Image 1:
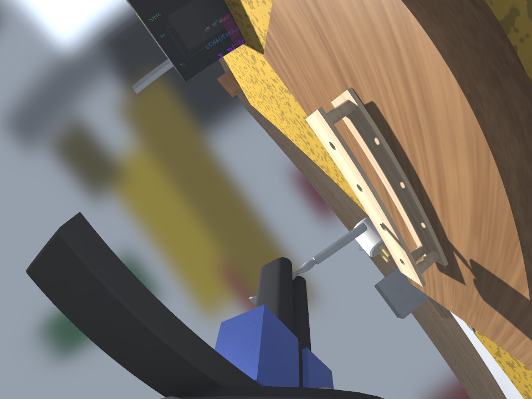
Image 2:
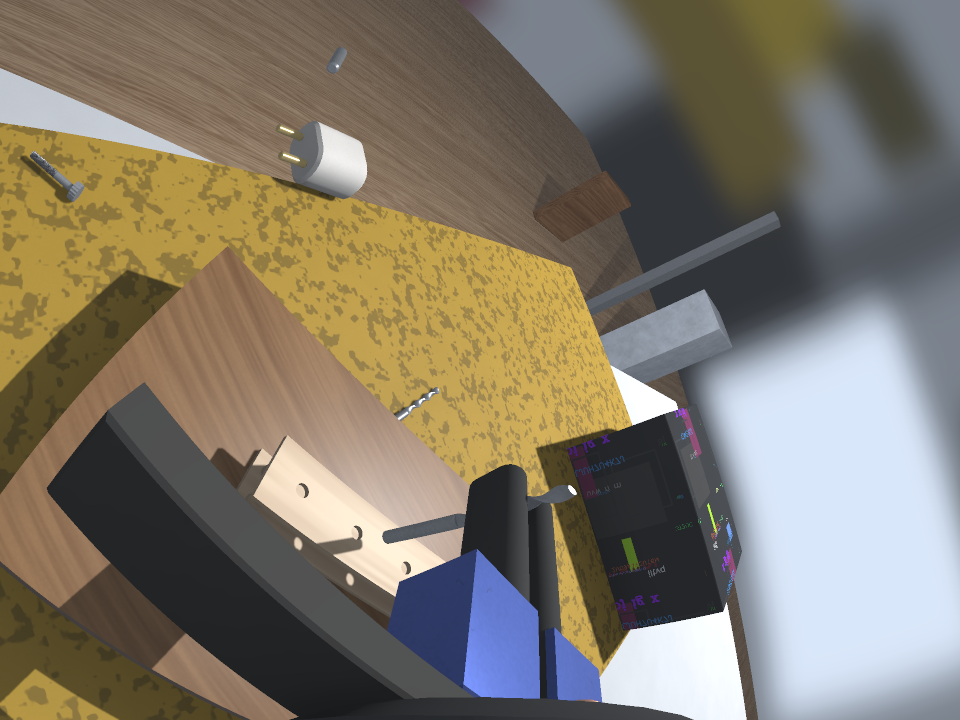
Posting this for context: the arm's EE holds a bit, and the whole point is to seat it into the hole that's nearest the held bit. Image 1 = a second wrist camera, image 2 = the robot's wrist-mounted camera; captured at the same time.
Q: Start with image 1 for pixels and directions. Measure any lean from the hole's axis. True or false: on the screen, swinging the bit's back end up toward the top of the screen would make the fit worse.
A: True
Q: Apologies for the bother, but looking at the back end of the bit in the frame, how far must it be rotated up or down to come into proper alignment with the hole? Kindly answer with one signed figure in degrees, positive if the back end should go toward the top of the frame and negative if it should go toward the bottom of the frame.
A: -2°
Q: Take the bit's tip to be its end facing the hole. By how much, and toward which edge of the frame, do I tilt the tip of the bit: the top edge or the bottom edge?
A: 2° toward the top edge
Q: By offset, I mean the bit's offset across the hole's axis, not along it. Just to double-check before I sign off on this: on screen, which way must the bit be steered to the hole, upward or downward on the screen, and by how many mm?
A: Downward, 5.3 mm
